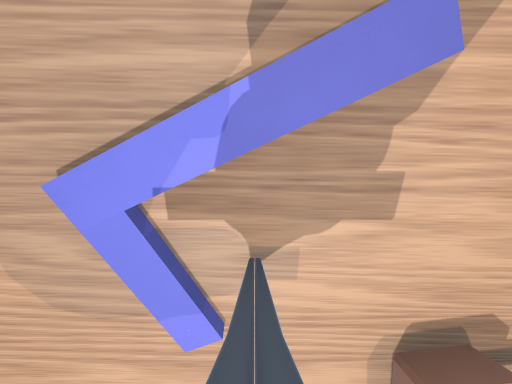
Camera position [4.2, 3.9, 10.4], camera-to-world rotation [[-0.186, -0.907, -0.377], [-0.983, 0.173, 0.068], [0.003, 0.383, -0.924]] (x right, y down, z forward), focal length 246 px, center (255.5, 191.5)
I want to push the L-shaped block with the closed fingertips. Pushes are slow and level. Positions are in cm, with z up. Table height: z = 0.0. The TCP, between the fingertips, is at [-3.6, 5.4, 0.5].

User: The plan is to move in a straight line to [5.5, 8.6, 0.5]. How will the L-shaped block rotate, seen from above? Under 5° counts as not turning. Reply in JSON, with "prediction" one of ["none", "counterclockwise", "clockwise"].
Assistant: {"prediction": "none"}

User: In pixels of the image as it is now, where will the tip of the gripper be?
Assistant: [120, 76]

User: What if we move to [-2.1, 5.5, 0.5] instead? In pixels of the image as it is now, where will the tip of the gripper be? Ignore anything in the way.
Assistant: [246, 237]
